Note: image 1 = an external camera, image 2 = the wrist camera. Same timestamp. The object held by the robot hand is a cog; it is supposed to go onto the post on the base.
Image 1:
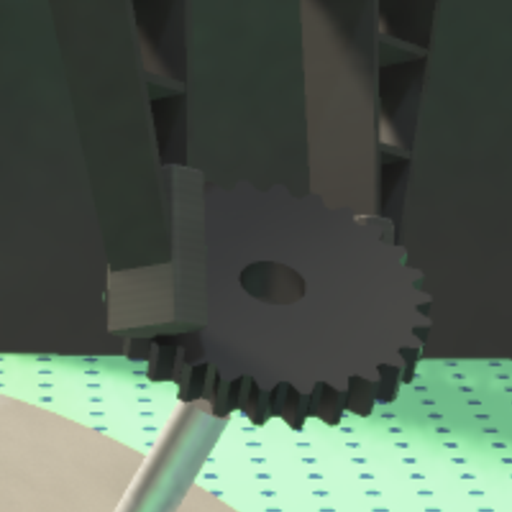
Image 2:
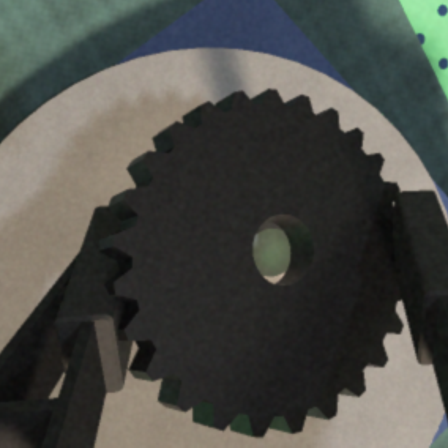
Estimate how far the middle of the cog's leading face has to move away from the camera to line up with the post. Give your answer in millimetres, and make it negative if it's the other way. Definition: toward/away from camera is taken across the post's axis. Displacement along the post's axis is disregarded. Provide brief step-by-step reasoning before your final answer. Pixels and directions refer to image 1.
Leading end at (265, 318), post at (207, 404)
Gap along the axis ≈ 19.0 mm
Pushed straight on, it lands at (214, 405)
Its miss has a component of 2.4 px further from the camera
Scale that way ≈ 1.74 px/mm
Offset = 2.4 / 1.74 = 1.4 mm
=> -1.4
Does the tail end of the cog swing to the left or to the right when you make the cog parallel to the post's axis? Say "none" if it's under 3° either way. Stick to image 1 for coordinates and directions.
right
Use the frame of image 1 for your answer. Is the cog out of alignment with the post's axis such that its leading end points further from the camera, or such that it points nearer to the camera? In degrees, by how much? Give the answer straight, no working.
25° further
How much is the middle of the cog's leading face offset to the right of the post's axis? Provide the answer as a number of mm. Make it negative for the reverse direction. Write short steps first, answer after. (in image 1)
Leading end at (265, 318), post at (207, 404)
Gap along the axis ≈ 19.0 mm
Pushed straight on, it lands at (214, 405)
Its miss has a component of 6.1 px to the right
Scale that way ≈ 5.6 px/mm
Offset = 6.1 / 5.6 = 1.1 mm
=> +1.1
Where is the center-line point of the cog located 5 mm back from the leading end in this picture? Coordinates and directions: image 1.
(269, 297)
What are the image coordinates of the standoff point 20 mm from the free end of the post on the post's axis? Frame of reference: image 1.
(261, 312)
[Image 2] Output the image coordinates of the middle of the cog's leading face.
(261, 253)
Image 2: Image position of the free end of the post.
(271, 252)
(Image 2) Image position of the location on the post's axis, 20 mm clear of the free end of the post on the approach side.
(271, 252)
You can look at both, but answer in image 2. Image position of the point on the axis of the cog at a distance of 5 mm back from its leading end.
(274, 250)
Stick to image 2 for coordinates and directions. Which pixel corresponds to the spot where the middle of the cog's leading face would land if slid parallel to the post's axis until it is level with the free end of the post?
(263, 252)
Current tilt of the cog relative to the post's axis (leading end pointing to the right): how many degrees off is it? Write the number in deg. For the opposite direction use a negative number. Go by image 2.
-28
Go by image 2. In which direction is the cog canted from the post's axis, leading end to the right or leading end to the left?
left
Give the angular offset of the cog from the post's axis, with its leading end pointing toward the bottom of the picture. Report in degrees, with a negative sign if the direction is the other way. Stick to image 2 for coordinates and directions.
+5
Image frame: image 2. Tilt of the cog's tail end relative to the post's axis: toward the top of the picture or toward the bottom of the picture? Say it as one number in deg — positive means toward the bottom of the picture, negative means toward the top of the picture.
-5
